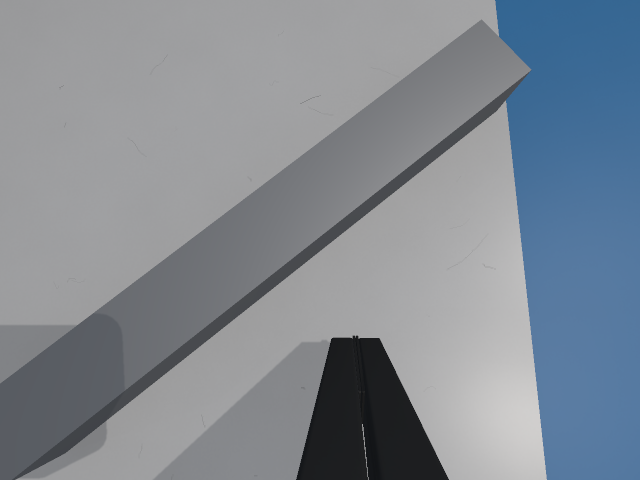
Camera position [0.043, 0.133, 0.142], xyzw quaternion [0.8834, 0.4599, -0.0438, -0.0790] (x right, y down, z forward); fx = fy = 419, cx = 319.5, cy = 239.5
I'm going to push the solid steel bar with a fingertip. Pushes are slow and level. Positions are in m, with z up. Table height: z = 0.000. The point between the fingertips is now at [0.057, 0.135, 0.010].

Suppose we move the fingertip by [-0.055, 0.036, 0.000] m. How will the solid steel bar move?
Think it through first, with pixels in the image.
The push goes from [354, 350] to [346, 146].
In the image, it goes mostly up.
The center of mass is at [271, 238].
The push's line passes right of the center of mass.
Pushing up, right of the center of mass, turns it counterclockwise.
Answer: It slides, and turns counterclockwise by about 15° (seen from above).

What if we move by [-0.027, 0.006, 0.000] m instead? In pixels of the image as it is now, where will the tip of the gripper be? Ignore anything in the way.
[320, 268]

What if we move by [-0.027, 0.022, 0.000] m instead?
[362, 237]
